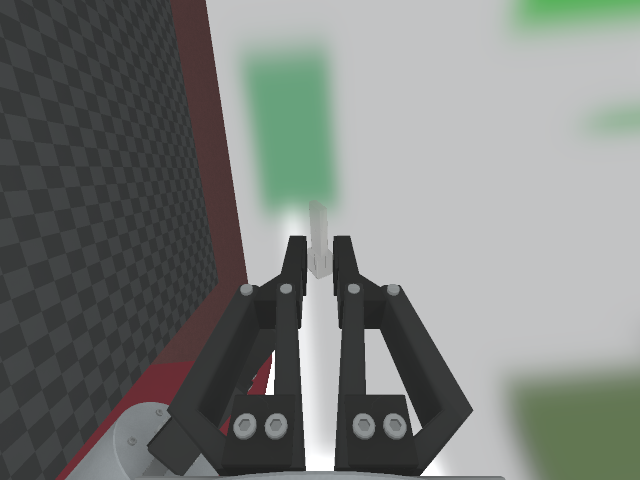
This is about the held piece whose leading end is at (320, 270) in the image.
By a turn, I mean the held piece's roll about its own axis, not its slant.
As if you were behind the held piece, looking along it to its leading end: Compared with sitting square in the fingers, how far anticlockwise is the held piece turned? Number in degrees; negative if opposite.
30
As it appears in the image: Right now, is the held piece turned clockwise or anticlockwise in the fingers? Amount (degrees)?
30 degrees anticlockwise
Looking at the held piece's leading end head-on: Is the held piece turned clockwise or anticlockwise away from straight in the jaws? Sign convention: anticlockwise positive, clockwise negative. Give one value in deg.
-30
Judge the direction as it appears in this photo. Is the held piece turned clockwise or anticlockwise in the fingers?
Anticlockwise
